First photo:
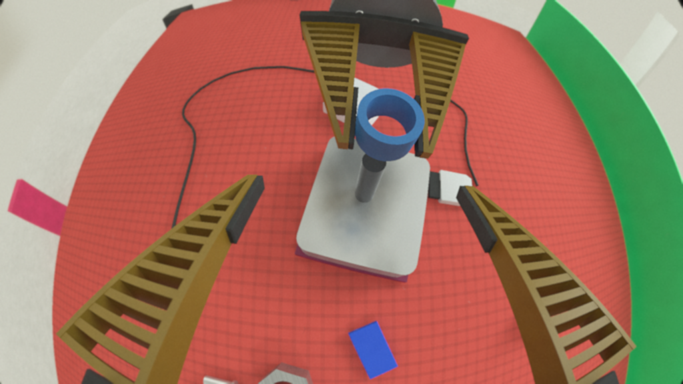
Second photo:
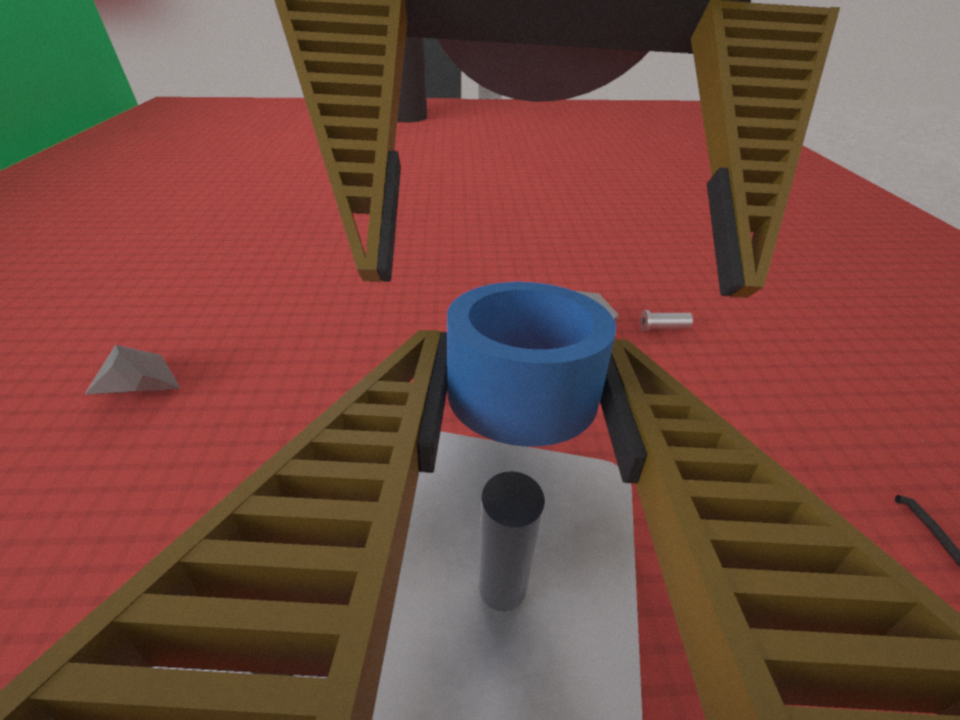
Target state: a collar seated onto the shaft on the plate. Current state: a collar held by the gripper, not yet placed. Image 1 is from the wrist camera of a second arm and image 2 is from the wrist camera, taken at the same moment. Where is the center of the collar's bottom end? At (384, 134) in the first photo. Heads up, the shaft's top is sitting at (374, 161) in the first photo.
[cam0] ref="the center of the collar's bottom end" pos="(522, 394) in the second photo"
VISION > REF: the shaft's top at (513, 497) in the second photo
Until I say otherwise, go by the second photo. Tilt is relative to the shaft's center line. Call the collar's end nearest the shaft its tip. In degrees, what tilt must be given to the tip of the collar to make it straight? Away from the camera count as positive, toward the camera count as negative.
+8°

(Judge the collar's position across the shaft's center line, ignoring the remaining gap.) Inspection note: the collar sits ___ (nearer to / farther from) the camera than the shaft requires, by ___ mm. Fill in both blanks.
Farther from, 3.1 mm

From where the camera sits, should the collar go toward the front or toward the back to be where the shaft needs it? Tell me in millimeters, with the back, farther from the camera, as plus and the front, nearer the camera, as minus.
-3.1 mm
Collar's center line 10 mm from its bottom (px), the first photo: (388, 122)
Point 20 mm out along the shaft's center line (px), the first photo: (380, 141)
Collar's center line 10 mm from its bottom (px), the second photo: (526, 349)
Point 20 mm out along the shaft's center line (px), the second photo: (519, 442)
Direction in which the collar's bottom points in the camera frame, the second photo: [-0.03, 0.83, 0.56]
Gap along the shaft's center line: 0.0303 m
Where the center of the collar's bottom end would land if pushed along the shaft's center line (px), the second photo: (511, 485)
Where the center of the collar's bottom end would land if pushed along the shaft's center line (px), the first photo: (374, 166)

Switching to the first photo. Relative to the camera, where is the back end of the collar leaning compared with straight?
Toward the camera
